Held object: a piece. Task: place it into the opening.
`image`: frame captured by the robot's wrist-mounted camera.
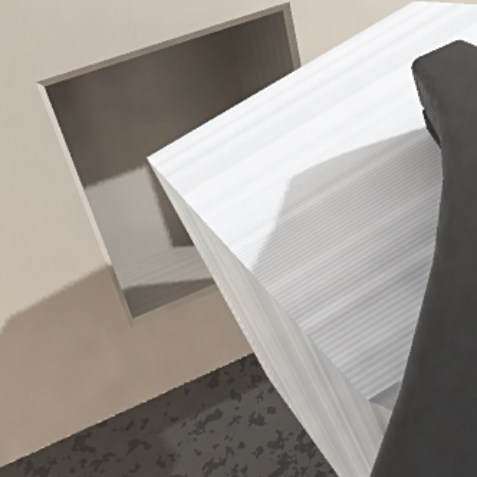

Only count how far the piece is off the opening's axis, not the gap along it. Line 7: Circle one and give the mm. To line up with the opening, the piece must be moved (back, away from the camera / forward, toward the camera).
Forward, toward the camera, 10 mm

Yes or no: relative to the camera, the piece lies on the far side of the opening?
Yes

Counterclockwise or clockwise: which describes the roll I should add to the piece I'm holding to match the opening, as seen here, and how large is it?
Clockwise, 12°.

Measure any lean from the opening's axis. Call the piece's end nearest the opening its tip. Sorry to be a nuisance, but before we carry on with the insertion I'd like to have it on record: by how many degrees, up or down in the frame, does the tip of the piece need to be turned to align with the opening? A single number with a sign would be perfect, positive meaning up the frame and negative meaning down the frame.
-5°

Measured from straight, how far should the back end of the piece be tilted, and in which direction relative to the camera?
2°, away from the camera

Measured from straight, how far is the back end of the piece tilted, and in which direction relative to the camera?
2°, toward the camera

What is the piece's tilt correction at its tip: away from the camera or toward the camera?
The tip needs 2° toward the camera.
